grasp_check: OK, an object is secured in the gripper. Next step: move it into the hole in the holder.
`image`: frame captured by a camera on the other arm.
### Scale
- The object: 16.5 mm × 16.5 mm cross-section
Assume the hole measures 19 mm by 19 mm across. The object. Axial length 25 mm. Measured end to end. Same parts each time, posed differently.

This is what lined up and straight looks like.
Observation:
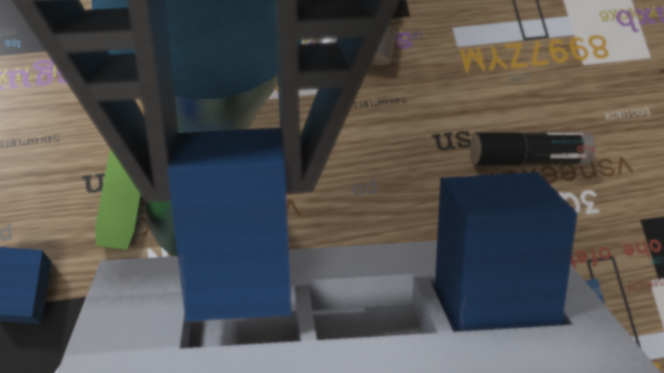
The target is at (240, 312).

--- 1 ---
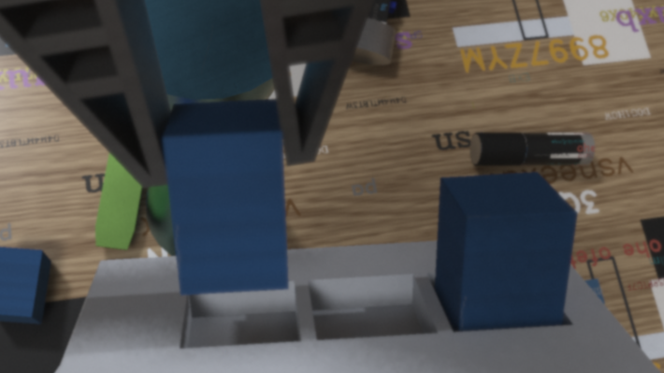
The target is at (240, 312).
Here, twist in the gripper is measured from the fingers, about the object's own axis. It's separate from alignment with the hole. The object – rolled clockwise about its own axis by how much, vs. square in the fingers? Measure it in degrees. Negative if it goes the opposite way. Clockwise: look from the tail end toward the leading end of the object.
-0.5
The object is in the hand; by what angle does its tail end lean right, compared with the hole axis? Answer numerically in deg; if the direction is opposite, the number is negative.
+0.3
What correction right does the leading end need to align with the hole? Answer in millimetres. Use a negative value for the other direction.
+0.3
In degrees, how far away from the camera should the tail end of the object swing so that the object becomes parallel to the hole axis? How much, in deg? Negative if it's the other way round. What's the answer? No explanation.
+0.1
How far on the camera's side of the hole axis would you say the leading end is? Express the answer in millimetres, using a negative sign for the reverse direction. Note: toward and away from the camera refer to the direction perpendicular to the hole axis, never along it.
-0.1
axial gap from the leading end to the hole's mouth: 8.7 mm

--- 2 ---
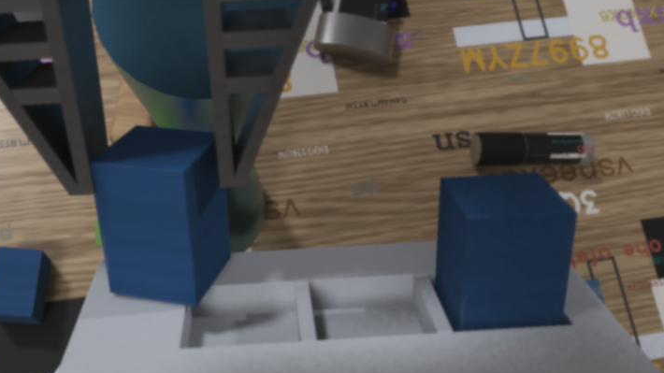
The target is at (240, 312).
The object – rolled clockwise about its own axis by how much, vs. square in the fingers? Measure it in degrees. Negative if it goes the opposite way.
+19.9
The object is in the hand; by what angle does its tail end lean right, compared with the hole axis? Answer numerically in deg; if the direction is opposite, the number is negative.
+0.5
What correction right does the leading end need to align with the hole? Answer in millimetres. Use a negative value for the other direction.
+11.1
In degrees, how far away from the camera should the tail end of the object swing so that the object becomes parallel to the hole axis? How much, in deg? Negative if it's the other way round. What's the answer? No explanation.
+3.9
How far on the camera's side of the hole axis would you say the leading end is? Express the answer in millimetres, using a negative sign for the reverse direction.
-13.9
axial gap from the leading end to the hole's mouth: 0.9 mm
